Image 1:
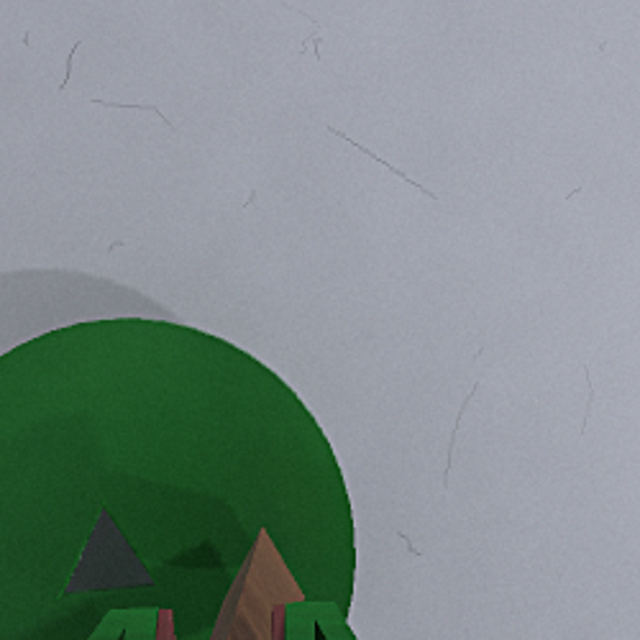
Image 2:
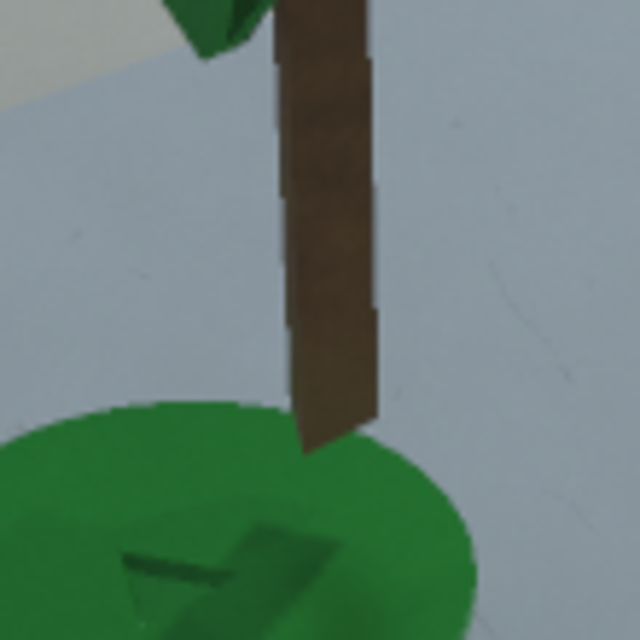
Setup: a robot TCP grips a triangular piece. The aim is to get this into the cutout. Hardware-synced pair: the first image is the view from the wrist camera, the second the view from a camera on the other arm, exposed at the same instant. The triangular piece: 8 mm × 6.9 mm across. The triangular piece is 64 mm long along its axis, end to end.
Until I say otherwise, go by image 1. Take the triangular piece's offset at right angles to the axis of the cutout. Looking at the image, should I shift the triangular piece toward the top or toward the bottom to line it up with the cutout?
Shift it toward the bottom of the image.
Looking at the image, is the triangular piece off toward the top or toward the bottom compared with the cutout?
It's off toward the top of the image.
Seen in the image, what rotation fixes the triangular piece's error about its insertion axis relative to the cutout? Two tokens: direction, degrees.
anticlockwise 3
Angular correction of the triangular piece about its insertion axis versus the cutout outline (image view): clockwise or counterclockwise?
counterclockwise
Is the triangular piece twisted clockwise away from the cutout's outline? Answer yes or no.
Yes
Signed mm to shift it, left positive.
16.7 mm
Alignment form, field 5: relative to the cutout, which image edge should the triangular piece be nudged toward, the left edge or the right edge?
Left edge
